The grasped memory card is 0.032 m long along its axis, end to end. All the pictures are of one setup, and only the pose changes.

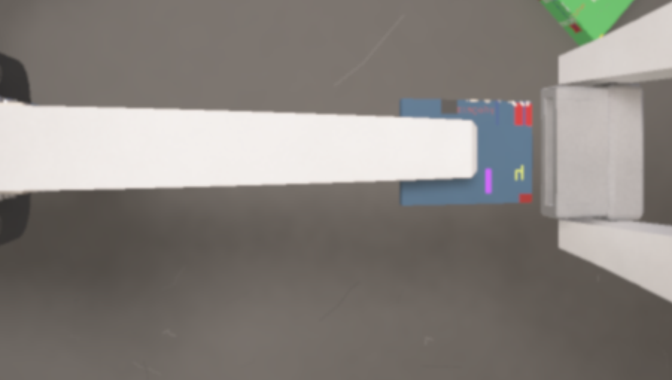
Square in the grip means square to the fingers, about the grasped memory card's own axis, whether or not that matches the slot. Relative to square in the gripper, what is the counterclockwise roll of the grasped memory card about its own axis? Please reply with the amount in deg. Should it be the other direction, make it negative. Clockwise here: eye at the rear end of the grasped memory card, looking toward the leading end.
0
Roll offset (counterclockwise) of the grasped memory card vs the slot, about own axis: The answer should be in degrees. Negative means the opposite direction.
0
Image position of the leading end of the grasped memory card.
(530, 151)
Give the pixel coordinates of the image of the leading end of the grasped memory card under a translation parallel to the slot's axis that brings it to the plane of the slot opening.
(548, 151)
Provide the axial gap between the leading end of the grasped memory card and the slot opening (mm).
5 mm

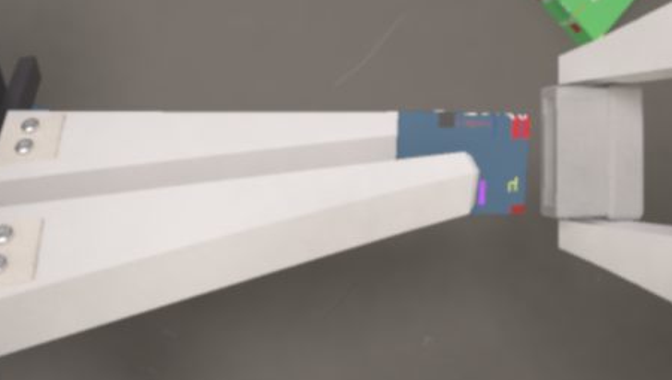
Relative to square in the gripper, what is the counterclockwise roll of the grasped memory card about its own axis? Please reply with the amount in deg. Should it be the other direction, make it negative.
30
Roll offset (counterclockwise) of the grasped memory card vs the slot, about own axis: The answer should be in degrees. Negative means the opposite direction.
-9
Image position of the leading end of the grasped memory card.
(525, 163)
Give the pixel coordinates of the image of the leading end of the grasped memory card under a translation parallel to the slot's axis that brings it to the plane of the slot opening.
(545, 163)
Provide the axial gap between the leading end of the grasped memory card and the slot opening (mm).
5 mm

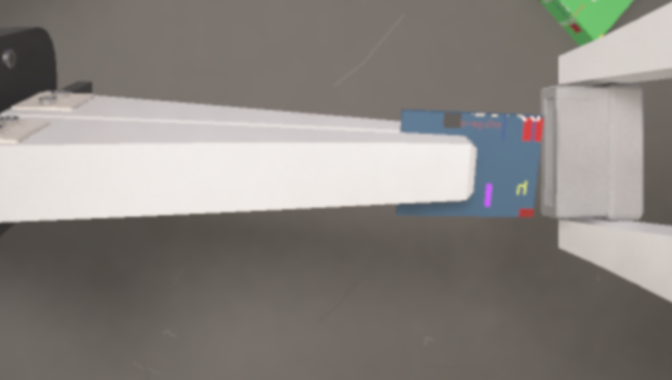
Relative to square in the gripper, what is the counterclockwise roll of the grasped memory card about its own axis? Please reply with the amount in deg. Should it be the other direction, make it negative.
0
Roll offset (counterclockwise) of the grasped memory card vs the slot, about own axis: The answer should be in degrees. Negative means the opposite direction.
-16
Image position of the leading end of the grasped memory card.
(537, 166)
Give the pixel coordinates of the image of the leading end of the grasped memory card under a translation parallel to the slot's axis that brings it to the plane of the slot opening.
(560, 166)
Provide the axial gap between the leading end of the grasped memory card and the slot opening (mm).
6 mm

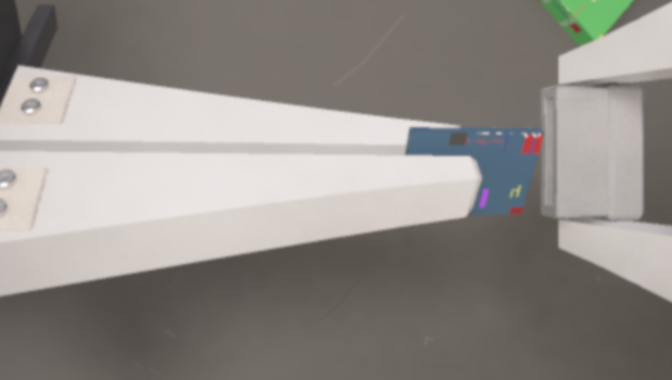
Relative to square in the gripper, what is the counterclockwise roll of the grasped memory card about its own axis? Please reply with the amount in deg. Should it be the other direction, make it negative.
8
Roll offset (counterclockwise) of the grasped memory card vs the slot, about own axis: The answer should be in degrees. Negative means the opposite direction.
-34
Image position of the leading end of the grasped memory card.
(531, 172)
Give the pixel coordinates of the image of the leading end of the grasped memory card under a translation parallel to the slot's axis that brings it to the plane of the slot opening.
(546, 172)
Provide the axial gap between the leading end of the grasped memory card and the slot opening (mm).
4 mm

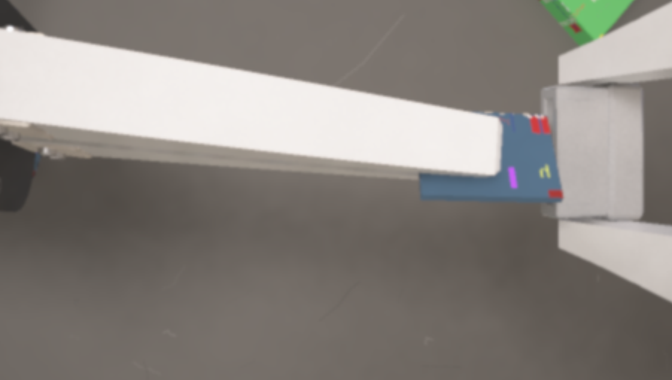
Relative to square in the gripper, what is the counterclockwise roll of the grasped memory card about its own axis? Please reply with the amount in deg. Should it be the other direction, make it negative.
30
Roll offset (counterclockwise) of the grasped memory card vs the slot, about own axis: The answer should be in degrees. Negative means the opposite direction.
37
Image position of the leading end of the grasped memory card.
(554, 157)
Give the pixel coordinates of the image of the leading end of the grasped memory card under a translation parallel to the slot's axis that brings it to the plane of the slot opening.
(559, 157)
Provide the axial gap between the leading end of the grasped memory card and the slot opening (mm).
1 mm

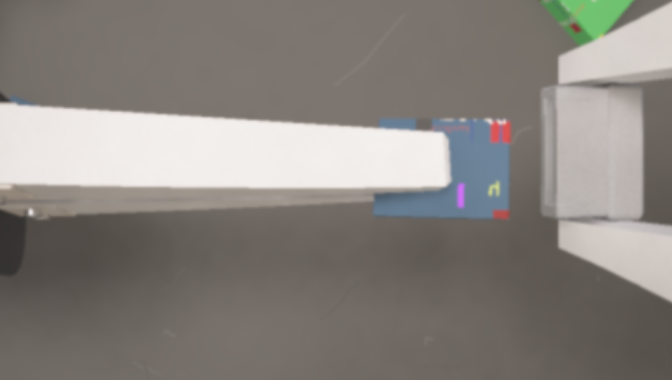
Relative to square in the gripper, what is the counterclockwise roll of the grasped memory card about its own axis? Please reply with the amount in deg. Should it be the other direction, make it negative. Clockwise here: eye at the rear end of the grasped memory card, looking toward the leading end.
2
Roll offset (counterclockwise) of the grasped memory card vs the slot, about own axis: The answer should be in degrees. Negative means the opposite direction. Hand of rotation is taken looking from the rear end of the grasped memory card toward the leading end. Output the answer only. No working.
14
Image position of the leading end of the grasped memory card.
(509, 169)
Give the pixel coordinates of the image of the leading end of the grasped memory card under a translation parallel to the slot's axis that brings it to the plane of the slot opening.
(548, 169)
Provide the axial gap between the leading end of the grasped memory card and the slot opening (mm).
10 mm

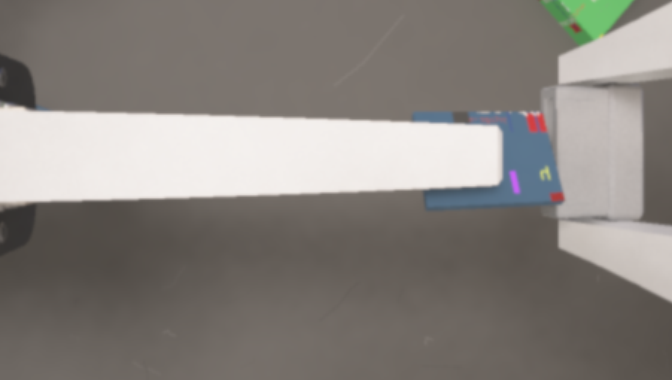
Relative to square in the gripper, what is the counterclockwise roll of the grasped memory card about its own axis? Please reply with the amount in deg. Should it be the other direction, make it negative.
31
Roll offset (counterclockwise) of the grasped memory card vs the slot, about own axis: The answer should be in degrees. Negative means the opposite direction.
31
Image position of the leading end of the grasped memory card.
(552, 156)
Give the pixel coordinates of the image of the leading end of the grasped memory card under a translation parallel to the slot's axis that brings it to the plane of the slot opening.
(558, 156)
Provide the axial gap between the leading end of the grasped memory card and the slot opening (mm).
2 mm

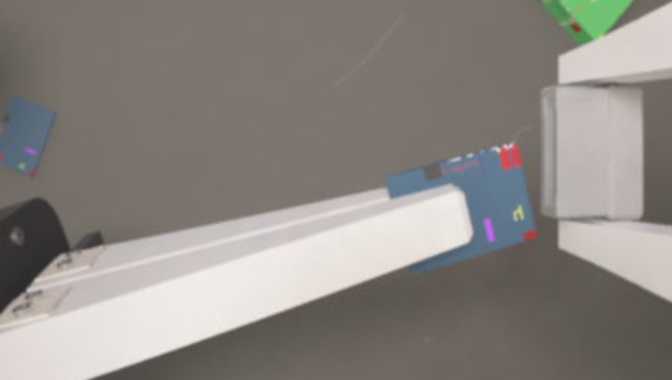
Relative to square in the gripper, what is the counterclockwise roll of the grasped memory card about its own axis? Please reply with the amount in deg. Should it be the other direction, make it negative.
4
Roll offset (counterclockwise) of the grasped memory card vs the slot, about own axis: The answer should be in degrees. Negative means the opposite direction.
-5
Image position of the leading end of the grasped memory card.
(525, 189)
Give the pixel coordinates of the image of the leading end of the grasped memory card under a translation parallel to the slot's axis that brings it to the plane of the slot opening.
(547, 189)
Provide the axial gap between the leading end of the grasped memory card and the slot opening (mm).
6 mm
